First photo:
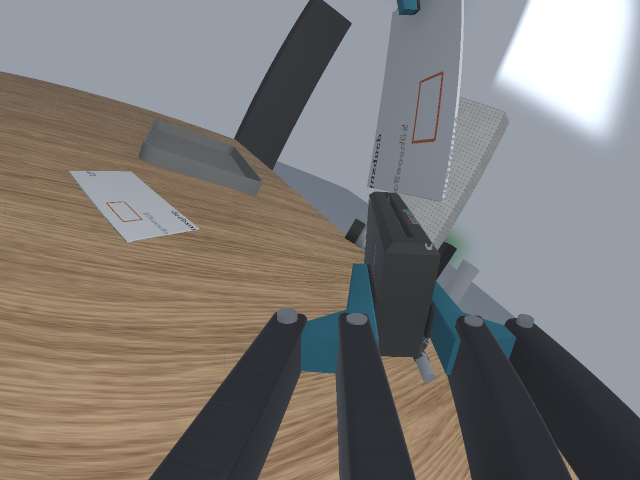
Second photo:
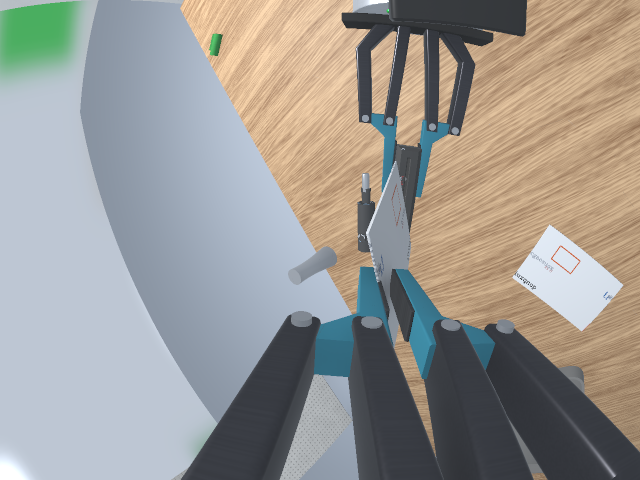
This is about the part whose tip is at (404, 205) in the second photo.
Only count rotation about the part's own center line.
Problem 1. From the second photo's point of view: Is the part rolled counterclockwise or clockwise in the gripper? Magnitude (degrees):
Counterclockwise, 18°
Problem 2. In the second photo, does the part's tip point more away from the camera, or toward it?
Away
